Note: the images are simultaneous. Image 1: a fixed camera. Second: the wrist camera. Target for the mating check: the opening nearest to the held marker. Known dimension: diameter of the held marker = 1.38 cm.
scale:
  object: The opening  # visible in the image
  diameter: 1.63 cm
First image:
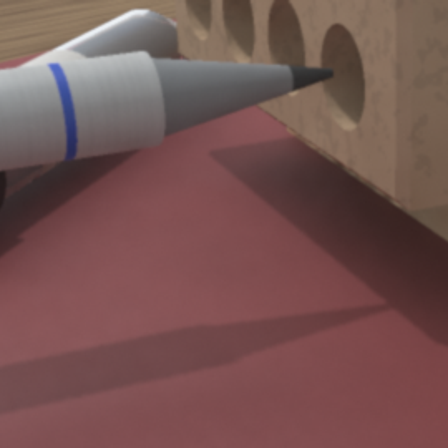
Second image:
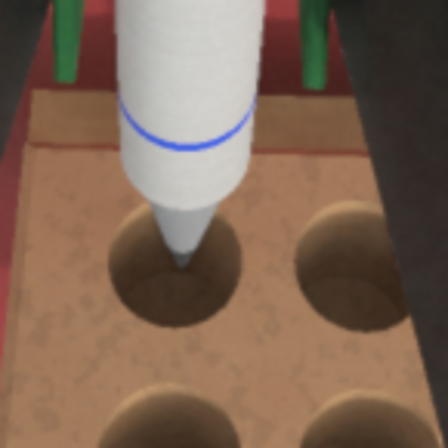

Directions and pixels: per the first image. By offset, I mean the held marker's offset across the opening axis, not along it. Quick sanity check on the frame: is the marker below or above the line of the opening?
Above
